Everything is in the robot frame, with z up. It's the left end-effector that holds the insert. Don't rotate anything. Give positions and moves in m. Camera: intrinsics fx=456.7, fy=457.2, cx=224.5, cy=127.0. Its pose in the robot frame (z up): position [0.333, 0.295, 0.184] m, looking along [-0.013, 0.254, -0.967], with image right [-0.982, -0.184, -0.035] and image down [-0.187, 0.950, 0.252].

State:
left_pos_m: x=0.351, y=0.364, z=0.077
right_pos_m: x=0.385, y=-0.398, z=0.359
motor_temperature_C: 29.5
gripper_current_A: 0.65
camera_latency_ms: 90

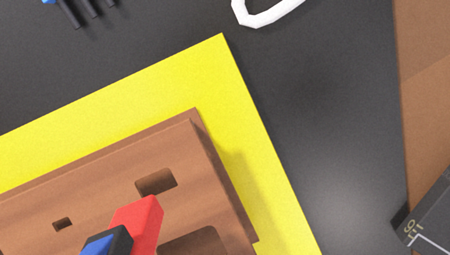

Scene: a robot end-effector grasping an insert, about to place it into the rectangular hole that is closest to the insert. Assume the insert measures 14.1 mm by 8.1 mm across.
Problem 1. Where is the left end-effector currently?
x=0.351, y=0.364, z=0.077
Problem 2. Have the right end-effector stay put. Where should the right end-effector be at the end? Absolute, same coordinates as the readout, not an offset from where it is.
x=0.385, y=-0.398, z=0.359
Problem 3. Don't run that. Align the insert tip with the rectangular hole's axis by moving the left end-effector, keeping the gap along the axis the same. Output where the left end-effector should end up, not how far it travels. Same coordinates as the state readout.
x=0.350, y=0.364, z=0.077
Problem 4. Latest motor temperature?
29.5 C
